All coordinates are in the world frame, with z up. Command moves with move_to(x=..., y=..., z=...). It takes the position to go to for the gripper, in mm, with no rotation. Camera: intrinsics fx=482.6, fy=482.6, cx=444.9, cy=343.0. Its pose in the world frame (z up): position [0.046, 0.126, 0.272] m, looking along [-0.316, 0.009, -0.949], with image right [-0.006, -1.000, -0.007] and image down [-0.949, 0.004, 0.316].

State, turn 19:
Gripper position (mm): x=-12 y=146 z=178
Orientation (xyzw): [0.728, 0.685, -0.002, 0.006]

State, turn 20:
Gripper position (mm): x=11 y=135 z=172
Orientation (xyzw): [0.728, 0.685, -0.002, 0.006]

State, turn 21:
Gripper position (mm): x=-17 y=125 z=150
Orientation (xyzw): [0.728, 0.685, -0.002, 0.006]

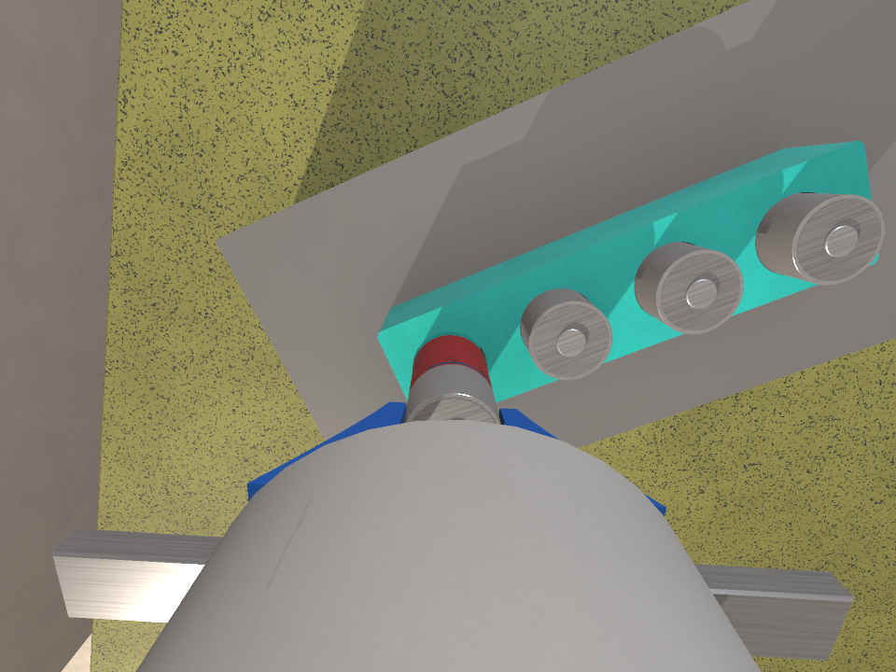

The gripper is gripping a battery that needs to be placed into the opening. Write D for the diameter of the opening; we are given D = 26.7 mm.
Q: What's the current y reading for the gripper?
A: 125 mm
